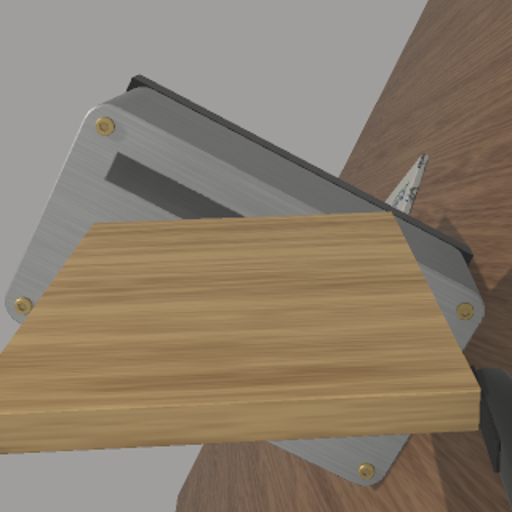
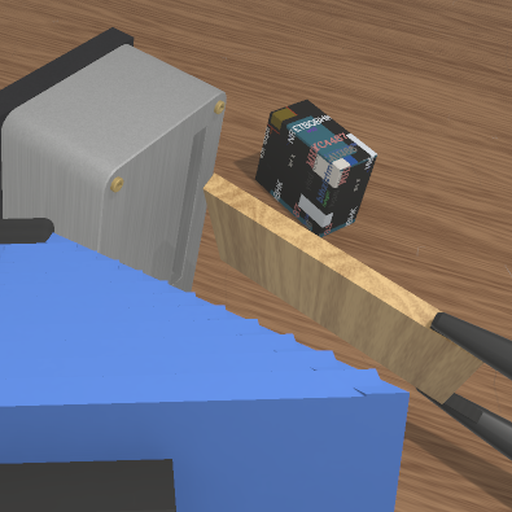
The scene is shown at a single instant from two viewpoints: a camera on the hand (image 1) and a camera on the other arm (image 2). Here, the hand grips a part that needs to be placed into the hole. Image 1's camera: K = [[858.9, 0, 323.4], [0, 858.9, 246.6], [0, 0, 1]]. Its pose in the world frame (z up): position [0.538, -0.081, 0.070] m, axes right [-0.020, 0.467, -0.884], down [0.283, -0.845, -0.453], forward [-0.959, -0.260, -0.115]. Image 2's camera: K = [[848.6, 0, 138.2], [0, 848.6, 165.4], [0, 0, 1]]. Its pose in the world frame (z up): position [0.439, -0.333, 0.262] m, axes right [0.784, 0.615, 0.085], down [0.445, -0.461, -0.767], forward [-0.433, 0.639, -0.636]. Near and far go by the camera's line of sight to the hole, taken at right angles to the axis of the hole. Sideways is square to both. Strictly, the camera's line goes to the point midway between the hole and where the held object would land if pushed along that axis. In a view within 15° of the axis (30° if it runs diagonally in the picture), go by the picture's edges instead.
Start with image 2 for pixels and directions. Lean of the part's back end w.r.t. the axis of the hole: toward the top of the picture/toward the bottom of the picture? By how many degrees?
2° down

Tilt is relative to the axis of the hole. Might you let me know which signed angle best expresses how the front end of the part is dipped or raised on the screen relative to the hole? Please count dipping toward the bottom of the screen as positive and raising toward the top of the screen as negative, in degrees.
-2°

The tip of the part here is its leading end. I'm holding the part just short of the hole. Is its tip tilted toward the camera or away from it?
Toward the camera.

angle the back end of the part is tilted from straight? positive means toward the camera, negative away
-4°

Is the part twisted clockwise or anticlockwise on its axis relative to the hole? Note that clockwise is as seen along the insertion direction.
anticlockwise

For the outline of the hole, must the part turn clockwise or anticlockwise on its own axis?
clockwise

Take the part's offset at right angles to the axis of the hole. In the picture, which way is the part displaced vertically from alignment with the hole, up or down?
Up

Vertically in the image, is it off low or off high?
High

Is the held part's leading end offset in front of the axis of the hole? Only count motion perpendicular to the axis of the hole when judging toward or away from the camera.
no

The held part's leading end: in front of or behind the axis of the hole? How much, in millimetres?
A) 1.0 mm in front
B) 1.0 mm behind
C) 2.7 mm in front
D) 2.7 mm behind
D

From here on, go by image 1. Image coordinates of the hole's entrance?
(242,232)

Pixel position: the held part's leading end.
(244,229)

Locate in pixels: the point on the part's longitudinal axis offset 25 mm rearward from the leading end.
(241,263)

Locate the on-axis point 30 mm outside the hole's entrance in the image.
(226,269)

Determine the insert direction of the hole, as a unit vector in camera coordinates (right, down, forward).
[0.02, -0.28, 0.96]

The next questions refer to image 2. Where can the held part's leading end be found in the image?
(217,220)

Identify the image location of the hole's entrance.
(187,212)

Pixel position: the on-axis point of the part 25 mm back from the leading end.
(279,259)

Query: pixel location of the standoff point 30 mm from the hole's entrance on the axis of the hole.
(260,255)

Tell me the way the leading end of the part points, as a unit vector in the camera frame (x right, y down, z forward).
[-0.79, -0.50, 0.37]

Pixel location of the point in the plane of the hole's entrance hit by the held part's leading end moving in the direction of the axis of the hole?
(194,206)

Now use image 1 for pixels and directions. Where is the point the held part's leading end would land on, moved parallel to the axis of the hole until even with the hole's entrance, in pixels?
(249,219)

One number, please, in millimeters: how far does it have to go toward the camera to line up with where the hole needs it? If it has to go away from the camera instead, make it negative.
-3.9 mm
